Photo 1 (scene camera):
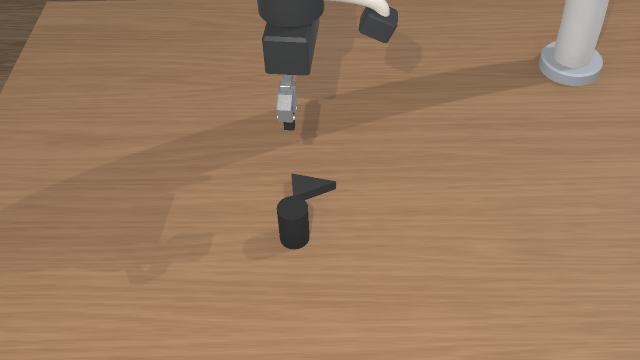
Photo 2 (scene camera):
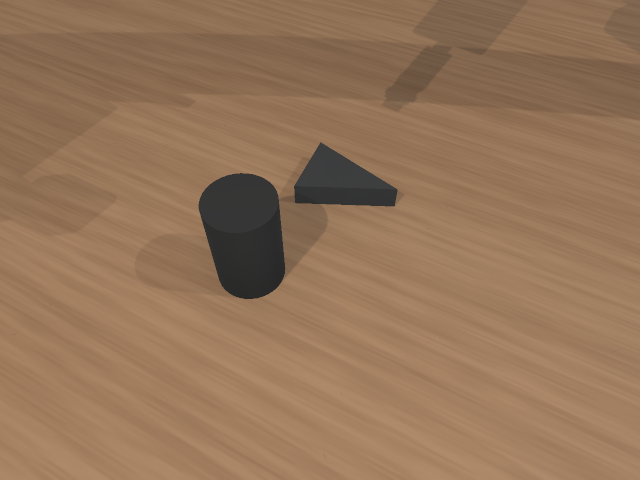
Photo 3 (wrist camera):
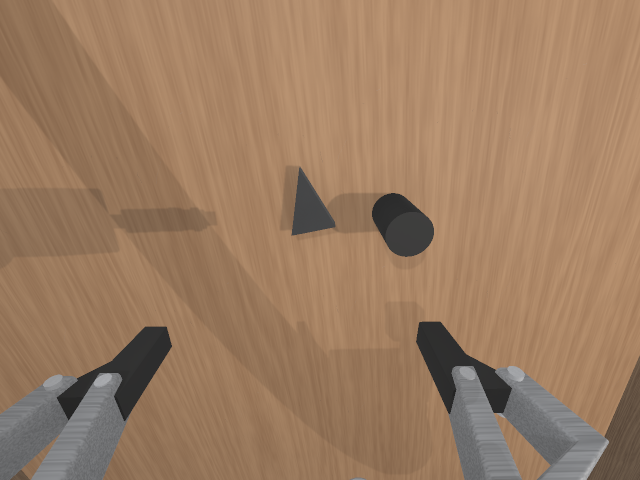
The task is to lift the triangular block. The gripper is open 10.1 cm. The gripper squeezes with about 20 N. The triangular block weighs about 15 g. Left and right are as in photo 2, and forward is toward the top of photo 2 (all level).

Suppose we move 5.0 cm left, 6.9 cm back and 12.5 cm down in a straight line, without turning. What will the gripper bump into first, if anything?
Nothing
